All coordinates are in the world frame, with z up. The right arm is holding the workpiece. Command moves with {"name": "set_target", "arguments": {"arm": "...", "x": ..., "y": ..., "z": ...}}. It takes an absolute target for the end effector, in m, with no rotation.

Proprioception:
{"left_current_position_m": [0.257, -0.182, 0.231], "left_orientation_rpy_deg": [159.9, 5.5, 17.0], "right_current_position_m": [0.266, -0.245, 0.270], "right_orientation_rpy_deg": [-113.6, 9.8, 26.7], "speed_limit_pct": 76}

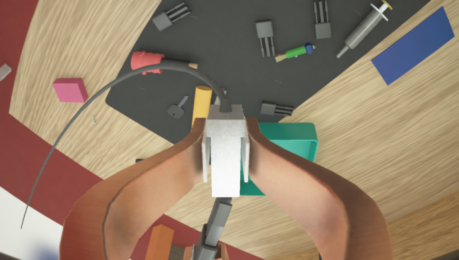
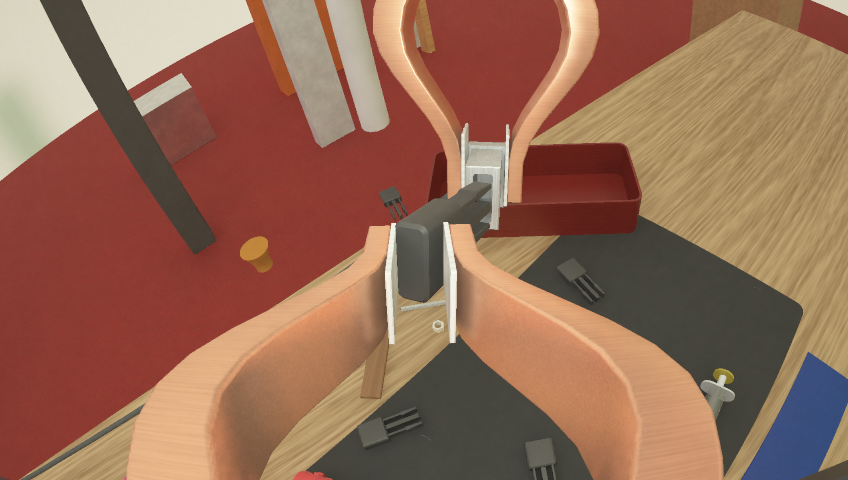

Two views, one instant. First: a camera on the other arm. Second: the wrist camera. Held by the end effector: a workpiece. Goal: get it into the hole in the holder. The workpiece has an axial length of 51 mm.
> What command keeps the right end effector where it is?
{"name": "set_target", "arguments": {"arm": "right", "x": 0.266, "y": -0.245, "z": 0.270}}
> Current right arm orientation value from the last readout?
[-113.6, 9.8, 26.7]
